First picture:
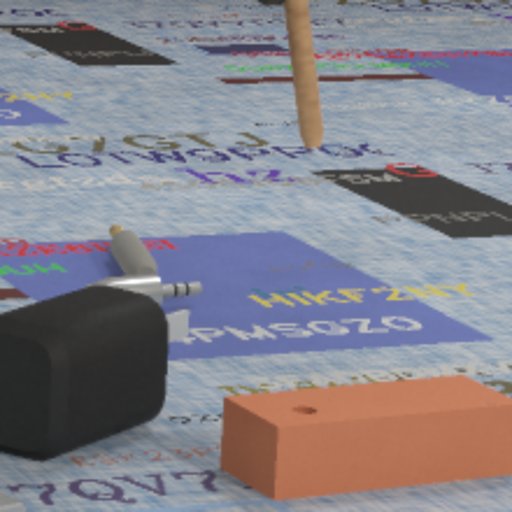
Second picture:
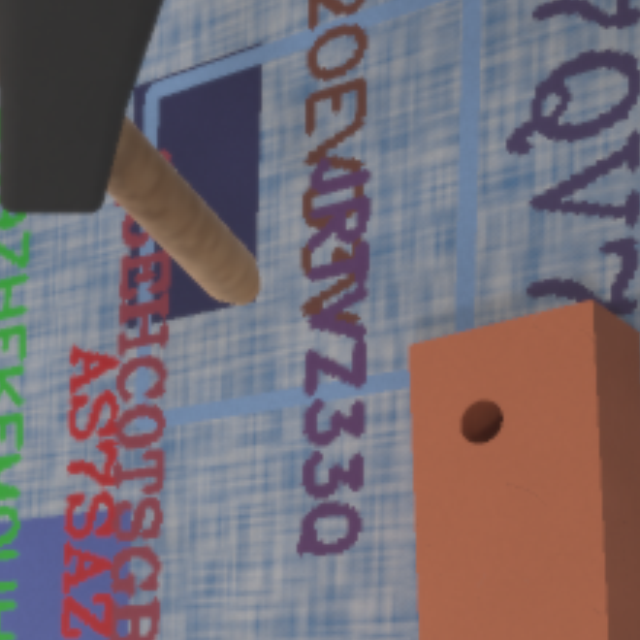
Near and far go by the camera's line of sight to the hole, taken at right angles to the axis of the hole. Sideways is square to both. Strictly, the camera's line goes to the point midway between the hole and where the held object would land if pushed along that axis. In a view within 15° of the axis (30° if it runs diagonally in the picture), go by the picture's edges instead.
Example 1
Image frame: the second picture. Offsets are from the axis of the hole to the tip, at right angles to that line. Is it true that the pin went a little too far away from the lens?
No
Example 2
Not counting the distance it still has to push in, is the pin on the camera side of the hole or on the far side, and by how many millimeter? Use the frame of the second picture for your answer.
On the camera side, 0.9 mm.
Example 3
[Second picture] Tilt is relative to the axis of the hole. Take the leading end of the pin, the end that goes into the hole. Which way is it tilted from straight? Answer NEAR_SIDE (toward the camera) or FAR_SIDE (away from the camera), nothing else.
FAR_SIDE
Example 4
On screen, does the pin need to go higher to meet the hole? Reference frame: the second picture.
No
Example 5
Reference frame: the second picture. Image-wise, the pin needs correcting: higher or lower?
Lower
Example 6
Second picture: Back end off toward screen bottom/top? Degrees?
Toward screen top, 11°
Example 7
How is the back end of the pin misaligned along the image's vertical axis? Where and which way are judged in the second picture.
Tilted up
